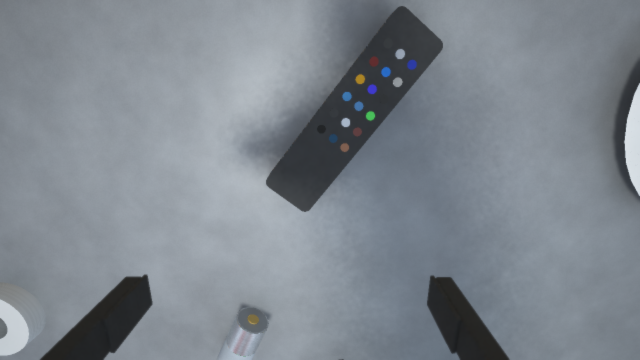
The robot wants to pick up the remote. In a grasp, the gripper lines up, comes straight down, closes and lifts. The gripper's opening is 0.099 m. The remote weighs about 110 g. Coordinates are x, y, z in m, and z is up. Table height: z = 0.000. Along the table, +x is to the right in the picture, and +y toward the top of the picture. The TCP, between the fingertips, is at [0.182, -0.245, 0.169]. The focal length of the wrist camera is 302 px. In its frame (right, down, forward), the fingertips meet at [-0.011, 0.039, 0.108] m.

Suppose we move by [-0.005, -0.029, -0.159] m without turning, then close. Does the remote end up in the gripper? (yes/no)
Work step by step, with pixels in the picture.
Open fingertips: [245, 204] and [357, 205]
Their height above the table: 0.009 m
Way in: clear.
The fingers overlap it by 0.009 m from their tips.
They meet a corner or a slope.
That's too steep for friction to hold.
Answer: no

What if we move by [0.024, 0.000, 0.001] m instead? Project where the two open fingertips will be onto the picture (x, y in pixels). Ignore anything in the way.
[217, 290] and [495, 290]

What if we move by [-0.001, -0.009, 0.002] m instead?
[148, 312] and [424, 313]

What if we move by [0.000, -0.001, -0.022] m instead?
[178, 258] and [410, 258]
